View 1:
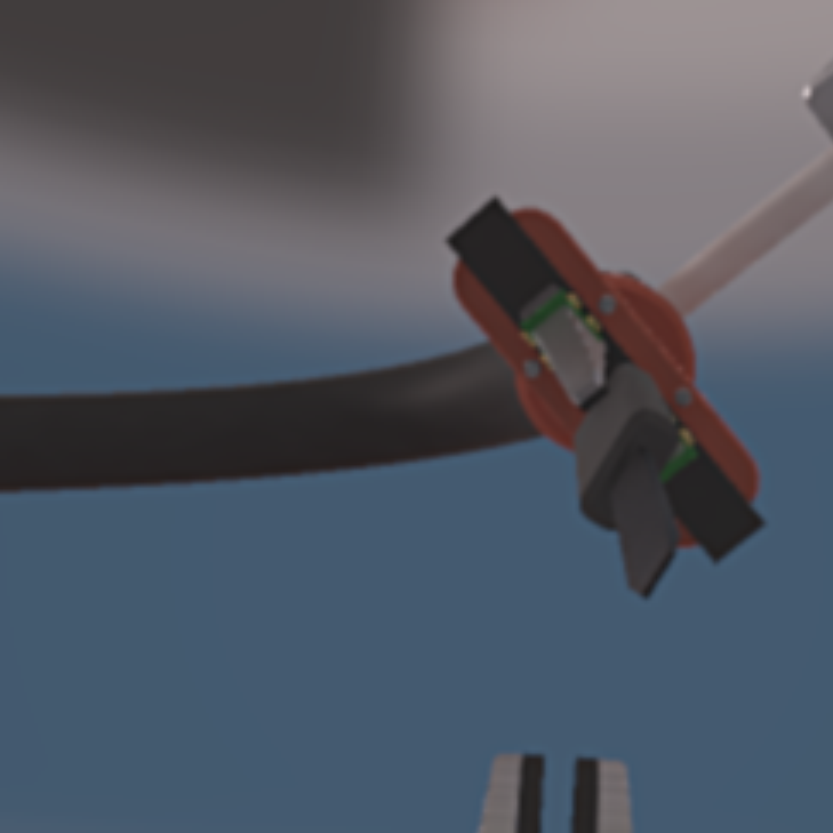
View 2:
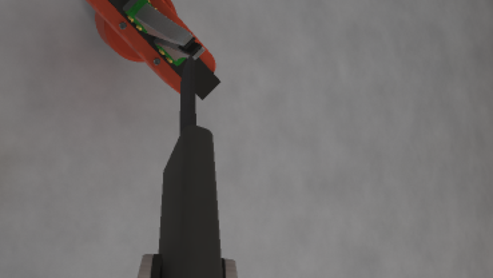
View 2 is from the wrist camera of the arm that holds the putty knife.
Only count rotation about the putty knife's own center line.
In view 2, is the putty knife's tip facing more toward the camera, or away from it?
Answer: Away
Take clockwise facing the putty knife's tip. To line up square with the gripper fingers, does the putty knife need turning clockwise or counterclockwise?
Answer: Clockwise
